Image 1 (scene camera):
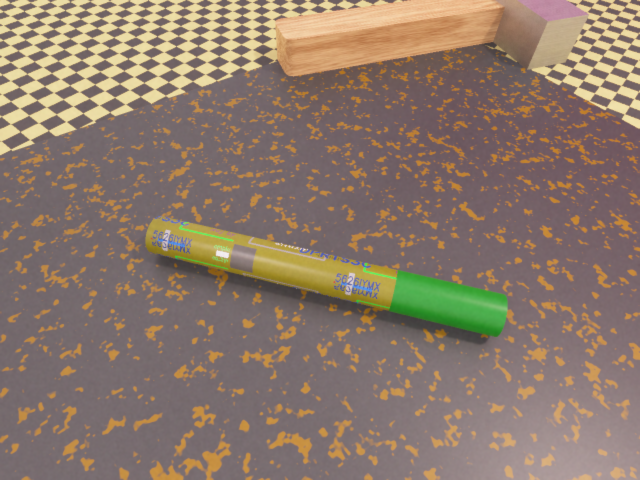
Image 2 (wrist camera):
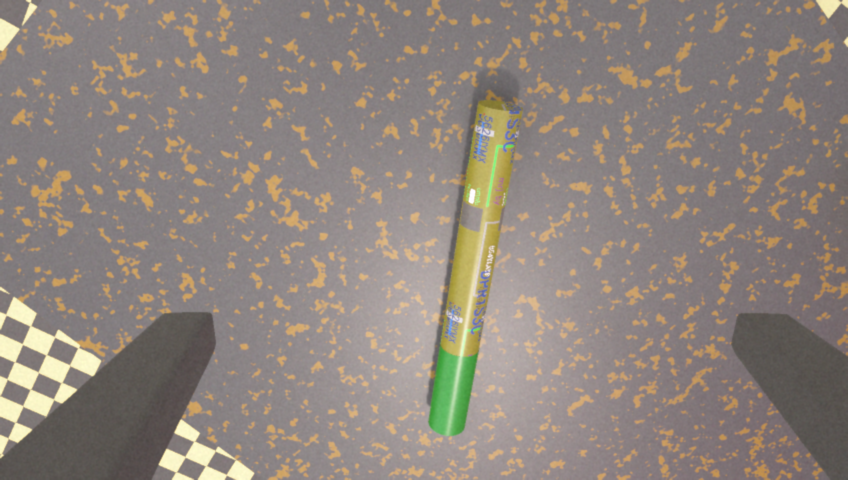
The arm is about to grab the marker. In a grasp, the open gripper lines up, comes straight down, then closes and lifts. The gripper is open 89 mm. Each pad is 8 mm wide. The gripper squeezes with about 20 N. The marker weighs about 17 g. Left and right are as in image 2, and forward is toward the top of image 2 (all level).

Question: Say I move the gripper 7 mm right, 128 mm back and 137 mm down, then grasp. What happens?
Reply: It's held firmly, and lifts cleanly.
